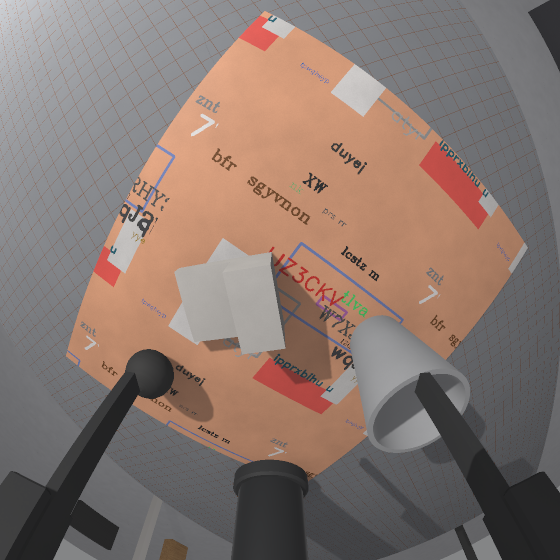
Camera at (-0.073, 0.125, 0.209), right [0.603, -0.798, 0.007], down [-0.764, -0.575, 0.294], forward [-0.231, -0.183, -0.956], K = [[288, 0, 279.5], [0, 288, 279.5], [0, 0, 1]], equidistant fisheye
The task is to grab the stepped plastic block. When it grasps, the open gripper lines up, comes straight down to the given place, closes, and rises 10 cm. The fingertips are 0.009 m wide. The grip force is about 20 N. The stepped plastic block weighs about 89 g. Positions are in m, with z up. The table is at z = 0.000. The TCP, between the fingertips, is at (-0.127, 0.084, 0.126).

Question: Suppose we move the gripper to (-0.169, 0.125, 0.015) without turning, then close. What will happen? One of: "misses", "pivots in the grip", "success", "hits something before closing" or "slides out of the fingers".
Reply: hits something before closing
